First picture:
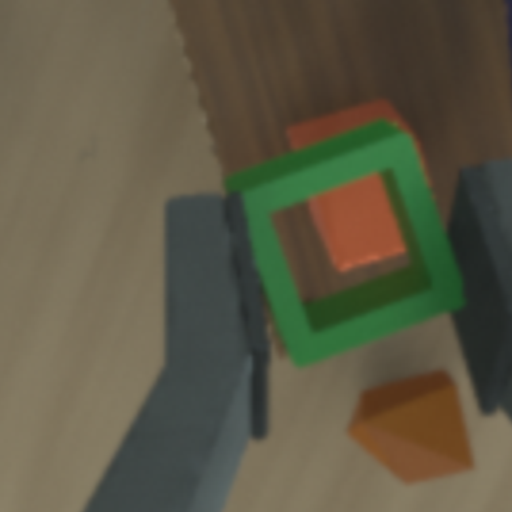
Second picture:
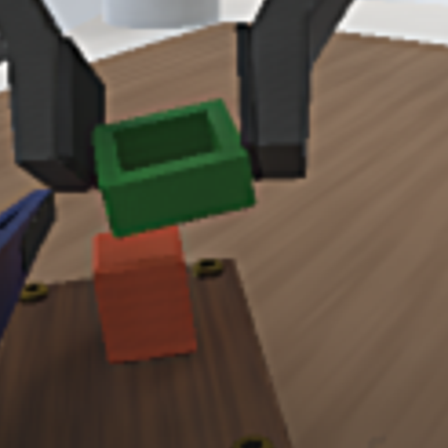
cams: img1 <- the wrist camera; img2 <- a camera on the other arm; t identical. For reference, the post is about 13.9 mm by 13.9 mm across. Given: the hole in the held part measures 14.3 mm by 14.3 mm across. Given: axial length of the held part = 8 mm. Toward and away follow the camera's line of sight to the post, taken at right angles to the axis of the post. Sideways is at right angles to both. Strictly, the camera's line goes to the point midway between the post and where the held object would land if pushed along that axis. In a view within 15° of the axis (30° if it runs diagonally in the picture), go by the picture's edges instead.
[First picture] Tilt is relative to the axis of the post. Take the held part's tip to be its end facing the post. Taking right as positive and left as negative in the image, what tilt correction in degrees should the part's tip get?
6°
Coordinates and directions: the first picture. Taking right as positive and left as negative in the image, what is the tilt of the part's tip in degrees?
-6°
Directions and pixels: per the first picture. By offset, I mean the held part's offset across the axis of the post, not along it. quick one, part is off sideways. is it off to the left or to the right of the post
to the left
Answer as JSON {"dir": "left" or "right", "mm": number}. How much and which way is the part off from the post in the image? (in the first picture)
{"dir": "left", "mm": 6.0}
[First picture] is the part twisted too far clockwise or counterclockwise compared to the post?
counterclockwise
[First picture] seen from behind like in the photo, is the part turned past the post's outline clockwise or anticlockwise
anticlockwise
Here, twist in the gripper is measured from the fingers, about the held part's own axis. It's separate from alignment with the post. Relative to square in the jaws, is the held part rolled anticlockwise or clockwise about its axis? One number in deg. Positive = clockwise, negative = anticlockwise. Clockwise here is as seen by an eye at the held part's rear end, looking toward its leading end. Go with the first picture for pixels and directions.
-13
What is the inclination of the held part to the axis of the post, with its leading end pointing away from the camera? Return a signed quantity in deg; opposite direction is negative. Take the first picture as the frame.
6
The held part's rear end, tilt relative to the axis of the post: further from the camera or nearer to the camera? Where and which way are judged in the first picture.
Nearer
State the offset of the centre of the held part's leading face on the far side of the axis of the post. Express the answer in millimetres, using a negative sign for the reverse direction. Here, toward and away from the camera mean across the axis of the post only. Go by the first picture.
-5.4
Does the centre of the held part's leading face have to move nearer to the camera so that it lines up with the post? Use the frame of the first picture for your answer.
No
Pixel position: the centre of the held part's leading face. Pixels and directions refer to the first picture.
[332, 228]
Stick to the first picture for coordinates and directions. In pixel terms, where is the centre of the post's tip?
[379, 208]
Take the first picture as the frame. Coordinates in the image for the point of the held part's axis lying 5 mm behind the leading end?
[344, 241]
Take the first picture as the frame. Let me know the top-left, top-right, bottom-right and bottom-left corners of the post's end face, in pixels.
[320, 179], [414, 151], [437, 238], [345, 265]
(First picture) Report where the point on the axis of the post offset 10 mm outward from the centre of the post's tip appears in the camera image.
[401, 244]
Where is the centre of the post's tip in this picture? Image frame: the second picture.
[136, 243]
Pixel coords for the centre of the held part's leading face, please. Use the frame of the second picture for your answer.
[175, 189]
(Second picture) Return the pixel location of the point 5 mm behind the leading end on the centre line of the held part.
[169, 159]
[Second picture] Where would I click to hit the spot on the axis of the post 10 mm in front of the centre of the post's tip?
[127, 182]
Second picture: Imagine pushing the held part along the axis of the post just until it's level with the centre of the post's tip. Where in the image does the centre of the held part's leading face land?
[183, 247]
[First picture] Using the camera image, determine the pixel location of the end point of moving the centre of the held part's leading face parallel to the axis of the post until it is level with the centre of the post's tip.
[316, 196]
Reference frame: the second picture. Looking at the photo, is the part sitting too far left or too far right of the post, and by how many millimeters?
Too far right, 7.0 mm
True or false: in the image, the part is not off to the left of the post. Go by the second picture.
True
